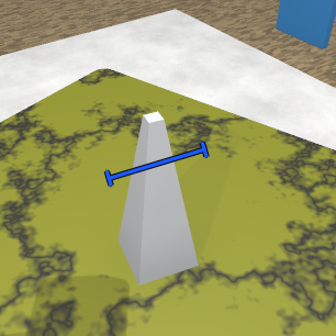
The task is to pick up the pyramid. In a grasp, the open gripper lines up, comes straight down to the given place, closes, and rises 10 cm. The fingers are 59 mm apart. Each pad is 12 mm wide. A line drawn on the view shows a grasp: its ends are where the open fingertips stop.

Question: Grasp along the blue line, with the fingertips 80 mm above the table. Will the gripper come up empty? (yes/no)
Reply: no
